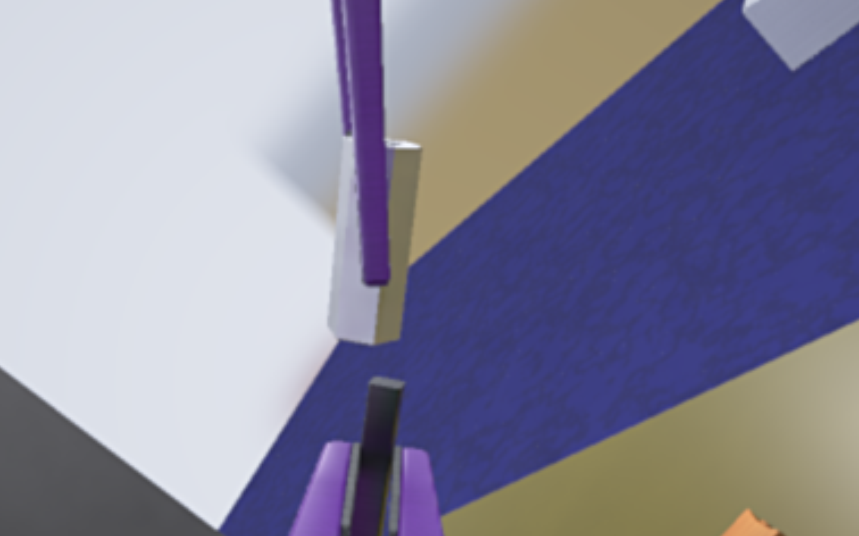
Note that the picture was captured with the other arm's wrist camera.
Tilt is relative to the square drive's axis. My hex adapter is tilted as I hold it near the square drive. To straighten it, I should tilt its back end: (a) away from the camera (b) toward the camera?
a
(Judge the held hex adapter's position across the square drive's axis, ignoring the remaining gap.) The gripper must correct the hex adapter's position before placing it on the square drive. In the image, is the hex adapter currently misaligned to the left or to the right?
To the left
